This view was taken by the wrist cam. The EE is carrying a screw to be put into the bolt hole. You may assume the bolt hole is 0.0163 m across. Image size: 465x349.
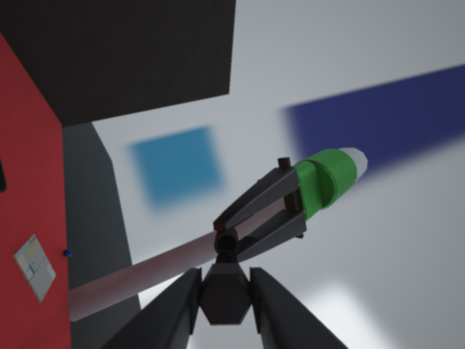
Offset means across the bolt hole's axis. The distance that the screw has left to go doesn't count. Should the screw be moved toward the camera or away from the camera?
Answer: toward the camera
